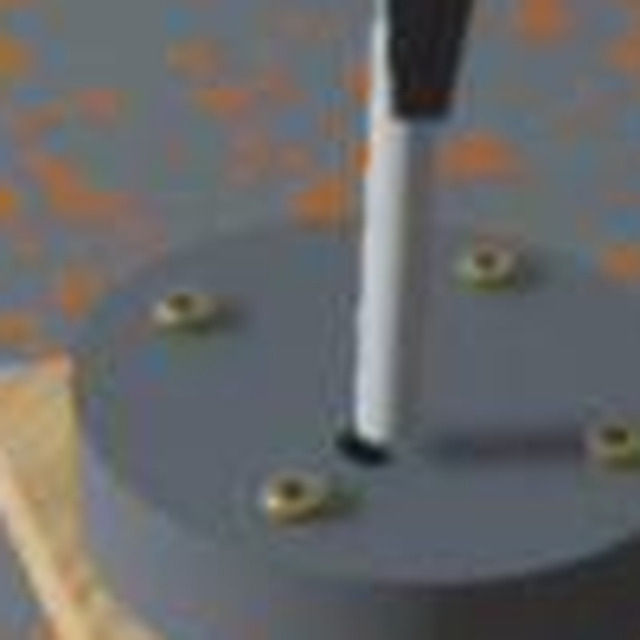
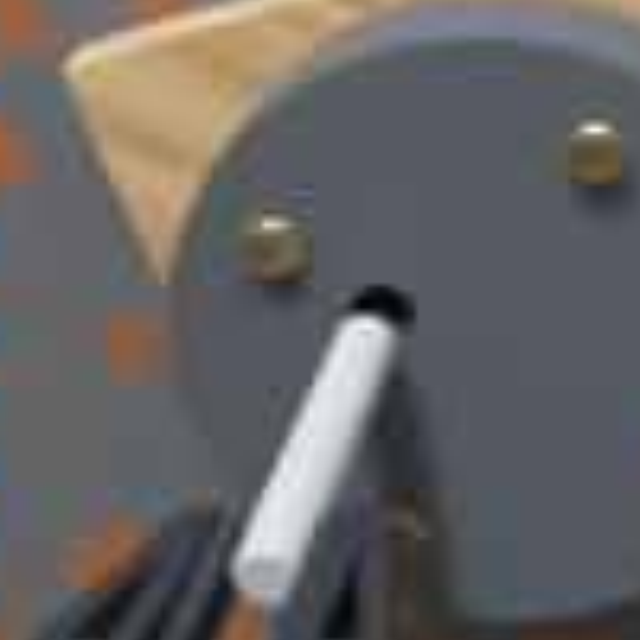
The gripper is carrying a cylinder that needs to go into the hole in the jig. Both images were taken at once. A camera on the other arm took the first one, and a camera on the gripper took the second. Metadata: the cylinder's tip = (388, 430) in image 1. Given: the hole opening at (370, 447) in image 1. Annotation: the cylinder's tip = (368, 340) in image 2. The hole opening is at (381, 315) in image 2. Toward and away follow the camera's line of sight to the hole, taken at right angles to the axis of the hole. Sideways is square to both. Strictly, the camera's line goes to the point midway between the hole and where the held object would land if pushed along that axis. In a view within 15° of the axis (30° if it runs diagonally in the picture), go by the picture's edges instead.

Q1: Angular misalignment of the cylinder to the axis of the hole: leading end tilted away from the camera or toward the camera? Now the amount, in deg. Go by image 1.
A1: 0.0 degrees
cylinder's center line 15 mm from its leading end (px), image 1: (397, 273)
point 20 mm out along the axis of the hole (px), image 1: (380, 237)
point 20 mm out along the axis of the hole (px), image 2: (336, 422)
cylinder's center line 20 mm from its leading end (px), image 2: (321, 451)
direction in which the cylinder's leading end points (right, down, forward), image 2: [0.00, -0.37, 0.93]
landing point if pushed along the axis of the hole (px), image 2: (373, 329)
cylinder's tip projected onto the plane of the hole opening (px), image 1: (387, 452)

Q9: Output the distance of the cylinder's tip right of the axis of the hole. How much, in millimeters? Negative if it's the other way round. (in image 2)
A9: 0
